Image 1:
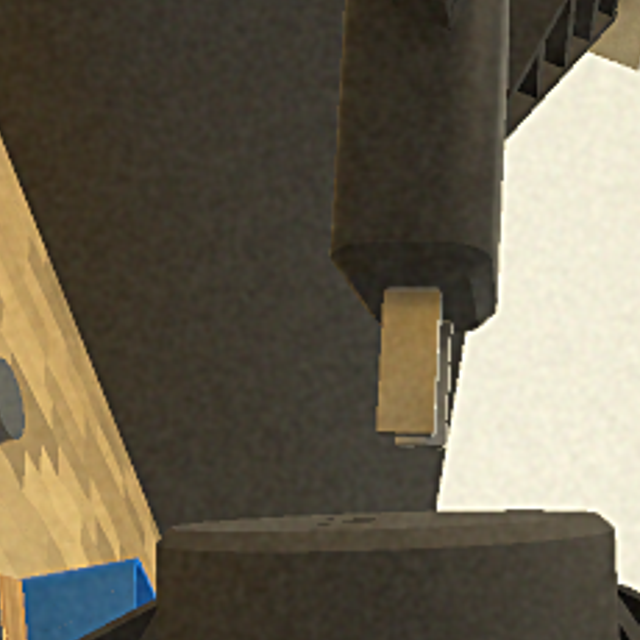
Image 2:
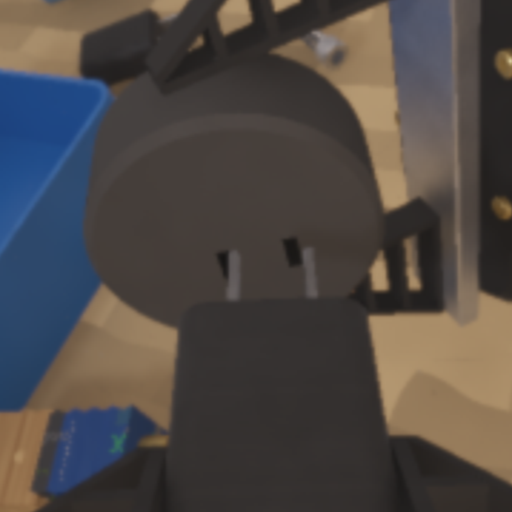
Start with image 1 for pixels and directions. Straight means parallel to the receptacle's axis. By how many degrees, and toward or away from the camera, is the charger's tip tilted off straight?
2 degrees, toward the camera.

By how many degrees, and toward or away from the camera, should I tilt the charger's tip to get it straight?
2 degrees, away from the camera.

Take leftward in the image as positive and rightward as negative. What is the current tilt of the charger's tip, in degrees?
5°

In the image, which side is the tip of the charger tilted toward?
Left

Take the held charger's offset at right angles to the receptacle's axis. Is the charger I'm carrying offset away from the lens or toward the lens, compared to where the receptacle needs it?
It's offset toward the lens.

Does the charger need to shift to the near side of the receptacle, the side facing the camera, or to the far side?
far

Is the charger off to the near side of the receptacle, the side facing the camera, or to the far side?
near

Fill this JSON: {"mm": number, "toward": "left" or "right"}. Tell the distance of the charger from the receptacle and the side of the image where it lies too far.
{"mm": 7.6, "toward": "right"}
